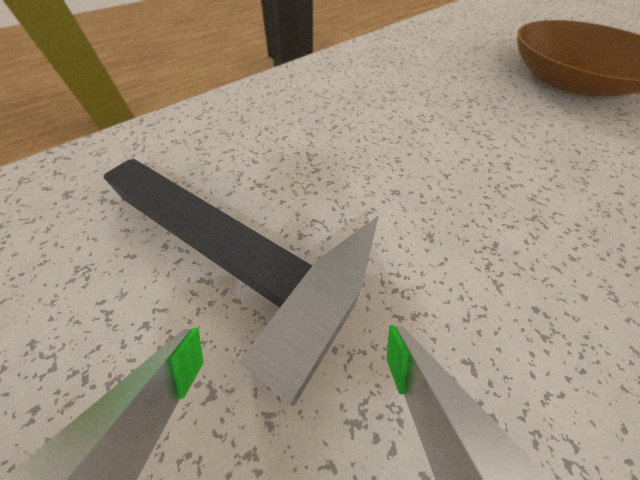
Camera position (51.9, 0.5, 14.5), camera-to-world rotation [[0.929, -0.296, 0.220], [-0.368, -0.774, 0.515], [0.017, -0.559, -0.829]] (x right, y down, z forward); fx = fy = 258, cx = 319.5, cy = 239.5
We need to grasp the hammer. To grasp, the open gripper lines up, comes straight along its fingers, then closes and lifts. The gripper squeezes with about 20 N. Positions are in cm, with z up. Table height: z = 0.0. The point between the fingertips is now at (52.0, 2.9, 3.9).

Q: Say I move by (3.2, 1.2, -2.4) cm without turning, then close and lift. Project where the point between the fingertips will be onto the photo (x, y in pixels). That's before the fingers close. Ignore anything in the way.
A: (350, 306)

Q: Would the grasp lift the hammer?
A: No.
